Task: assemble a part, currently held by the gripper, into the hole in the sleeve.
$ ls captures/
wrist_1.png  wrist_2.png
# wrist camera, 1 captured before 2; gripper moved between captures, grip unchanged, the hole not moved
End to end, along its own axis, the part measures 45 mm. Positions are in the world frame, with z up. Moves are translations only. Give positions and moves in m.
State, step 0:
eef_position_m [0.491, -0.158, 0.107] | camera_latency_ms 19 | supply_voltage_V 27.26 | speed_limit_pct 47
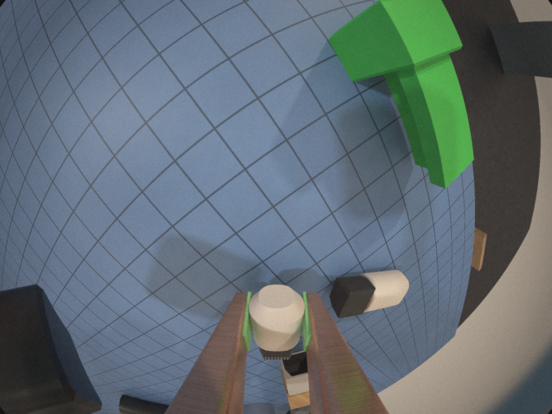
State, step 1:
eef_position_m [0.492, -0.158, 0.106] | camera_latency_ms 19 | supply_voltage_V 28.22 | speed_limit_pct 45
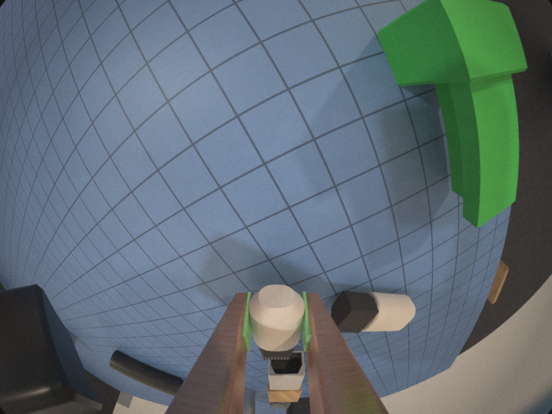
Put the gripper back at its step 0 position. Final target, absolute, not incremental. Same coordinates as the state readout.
[0.491, -0.158, 0.107]
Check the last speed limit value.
45%
